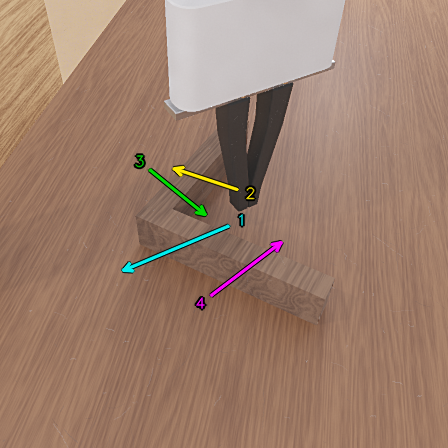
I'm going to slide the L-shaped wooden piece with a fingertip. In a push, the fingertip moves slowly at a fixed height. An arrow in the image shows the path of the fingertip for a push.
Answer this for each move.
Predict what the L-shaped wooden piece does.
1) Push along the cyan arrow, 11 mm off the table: It slides, and turns clockwise by about 20° (seen from above).
